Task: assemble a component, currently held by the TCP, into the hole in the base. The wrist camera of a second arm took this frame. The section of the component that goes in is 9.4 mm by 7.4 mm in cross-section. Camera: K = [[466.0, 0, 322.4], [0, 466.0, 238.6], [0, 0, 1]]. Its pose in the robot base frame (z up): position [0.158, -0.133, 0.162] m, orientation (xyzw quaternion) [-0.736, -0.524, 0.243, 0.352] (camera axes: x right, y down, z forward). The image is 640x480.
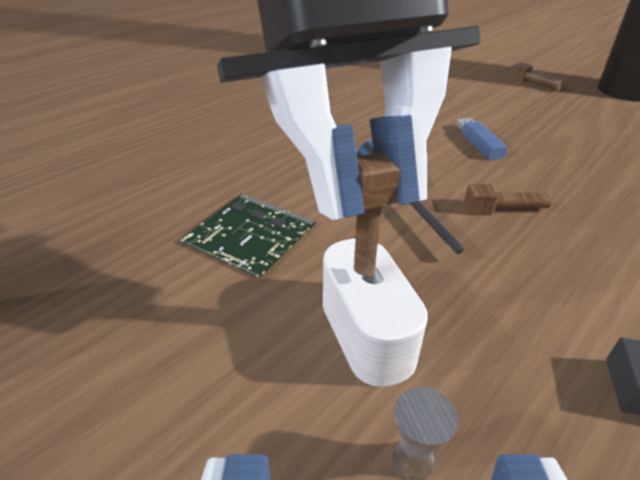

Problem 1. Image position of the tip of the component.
[364, 268]

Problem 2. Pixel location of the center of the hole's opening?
[373, 275]

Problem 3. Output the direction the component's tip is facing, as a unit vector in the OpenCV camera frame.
[-0.01, 0.80, 0.60]

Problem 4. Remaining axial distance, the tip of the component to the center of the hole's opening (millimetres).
5.2 mm

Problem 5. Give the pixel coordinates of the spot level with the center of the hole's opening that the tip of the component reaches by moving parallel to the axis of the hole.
[364, 277]

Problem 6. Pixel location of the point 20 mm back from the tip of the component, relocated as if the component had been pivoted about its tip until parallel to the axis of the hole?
[368, 228]

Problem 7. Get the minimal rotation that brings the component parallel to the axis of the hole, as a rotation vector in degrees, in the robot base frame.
[1, 2, 0]

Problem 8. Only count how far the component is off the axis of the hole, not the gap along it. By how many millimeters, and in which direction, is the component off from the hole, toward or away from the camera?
2.1 mm toward the camera

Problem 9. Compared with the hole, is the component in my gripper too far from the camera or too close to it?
It's too close to the camera.

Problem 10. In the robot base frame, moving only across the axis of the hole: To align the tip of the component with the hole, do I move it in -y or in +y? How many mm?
4.1 mm +y

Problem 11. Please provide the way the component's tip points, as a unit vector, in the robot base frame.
[0.04, -0.01, -1.00]

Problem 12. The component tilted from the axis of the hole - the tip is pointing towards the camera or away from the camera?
Towards

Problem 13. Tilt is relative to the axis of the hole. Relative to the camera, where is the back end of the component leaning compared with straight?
Away from the camera
